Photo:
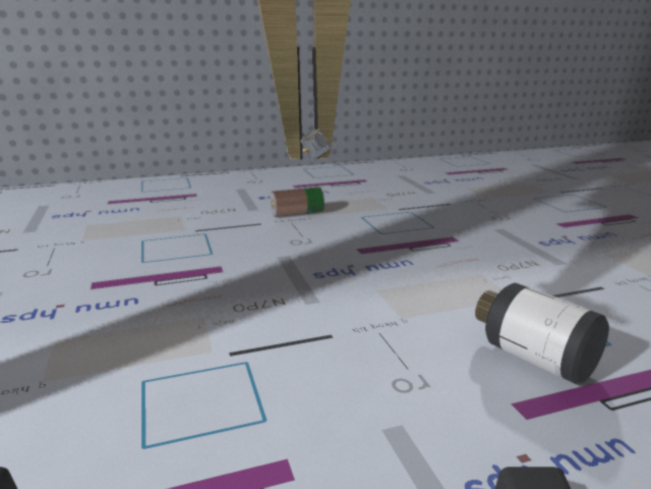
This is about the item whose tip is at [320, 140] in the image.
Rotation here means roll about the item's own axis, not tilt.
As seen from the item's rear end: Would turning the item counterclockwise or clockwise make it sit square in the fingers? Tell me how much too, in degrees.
counterclockwise, 32 deg
